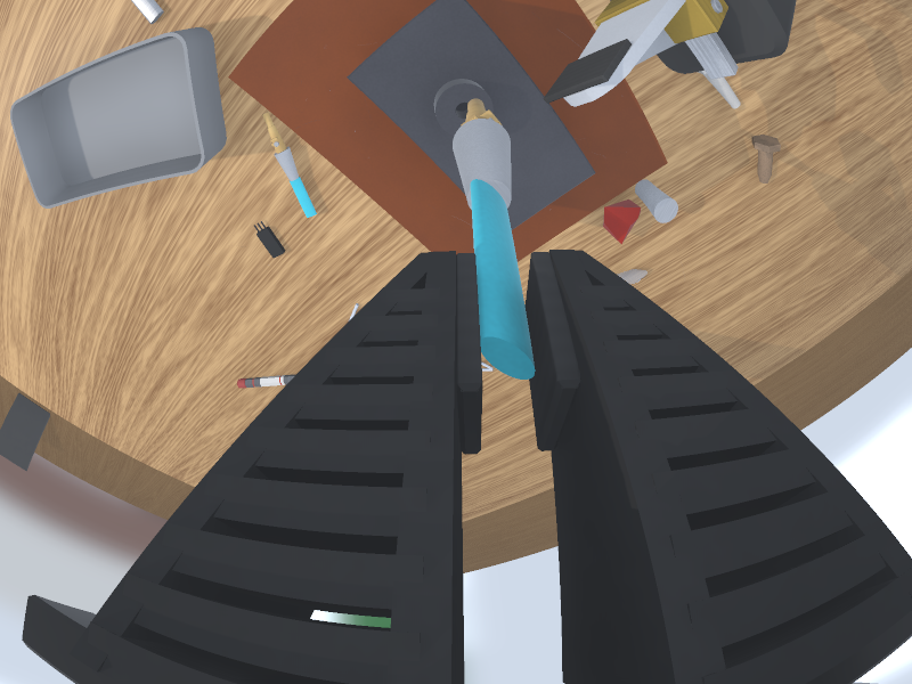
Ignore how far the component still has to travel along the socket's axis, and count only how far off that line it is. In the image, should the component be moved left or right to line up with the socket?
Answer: Left
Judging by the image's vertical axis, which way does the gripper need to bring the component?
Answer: Down
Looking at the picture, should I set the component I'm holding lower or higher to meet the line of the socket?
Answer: lower
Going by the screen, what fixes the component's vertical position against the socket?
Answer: Bring it lower
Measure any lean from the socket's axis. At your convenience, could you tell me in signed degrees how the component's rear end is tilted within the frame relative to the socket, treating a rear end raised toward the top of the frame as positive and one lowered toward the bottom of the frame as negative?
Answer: -4.1°
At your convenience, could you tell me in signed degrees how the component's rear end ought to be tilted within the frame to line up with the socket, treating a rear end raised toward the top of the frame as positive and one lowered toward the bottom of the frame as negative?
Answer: +4.1°
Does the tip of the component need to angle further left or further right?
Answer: Further left
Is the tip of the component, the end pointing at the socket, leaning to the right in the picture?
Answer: Yes
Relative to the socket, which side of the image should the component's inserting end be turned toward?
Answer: Left
